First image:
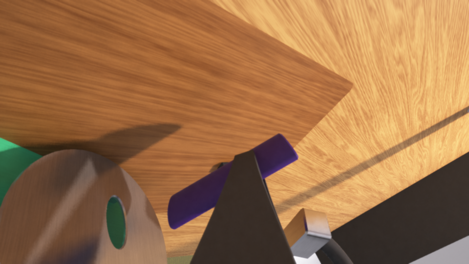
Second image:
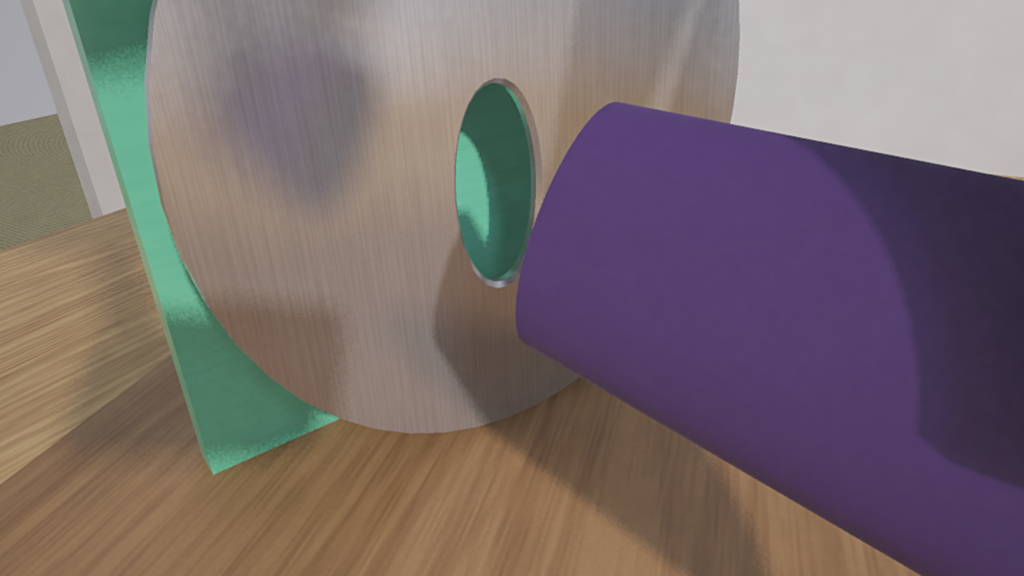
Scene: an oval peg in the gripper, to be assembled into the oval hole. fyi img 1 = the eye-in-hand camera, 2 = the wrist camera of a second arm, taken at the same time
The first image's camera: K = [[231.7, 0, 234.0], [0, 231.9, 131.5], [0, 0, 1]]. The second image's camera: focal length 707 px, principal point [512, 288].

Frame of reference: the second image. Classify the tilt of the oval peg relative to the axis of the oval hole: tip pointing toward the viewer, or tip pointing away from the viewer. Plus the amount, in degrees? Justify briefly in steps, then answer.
If it were straight, the oval peg would be seen about 46° from end-on
It's seen about 48° from end-on
Its rear end leans 48 - 46 = 2° away from the viewer, so its tip points toward the viewer
Answer: Toward, 2°
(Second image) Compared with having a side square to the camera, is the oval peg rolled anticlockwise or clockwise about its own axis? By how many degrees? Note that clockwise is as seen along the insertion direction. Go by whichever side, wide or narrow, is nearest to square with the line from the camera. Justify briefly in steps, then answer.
Across its tip, its midline runs from [526, 332] to [611, 113]
Square to the camera, that would run from [526, 332] to [611, 113]
So it's rolled about 0°
Answer: 0°
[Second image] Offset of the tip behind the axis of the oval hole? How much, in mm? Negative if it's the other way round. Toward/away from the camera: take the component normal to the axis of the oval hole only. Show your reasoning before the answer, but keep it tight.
The second image: tip at [568, 224], oval hole at [500, 189]
The first image: tip at [173, 211], oval hole at [117, 220]
Let g be the gap along the axis, d the offset away from the second image's camera, and s the offset downward in the second image
s ≈ 1.5 mm
In the second image it looks 10.9 mm out along the axis: 0.64 g + 0.77 d - 0.01 s = 10.9
In the first image it looks 36.2 mm out along the axis: 0.82 g - 0.27 d + 0.5 s = 36.2
Solving: g = 37.6 mm, d = -17.1 mm
Answer: -17.1
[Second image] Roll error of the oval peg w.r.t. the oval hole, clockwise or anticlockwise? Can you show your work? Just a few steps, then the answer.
Across its tip, its midline runs from [526, 332] to [611, 113]
Matched to the oval hole, that would run from [568, 325] to [568, 107]
So it's rolled about 30° clockwise
Answer: Clockwise
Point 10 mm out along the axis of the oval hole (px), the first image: [128, 214]
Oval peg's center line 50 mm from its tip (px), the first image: [228, 179]
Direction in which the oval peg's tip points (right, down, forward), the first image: [-0.86, 0.51, 0.07]
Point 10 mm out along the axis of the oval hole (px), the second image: [532, 201]
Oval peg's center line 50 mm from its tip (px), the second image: [933, 363]
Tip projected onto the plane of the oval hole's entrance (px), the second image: [430, 170]
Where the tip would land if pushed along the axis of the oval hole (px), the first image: [132, 233]
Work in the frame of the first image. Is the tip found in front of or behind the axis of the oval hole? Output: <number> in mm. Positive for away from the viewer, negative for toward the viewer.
+10.0
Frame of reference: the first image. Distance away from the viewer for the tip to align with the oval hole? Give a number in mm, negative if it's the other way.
-10.0
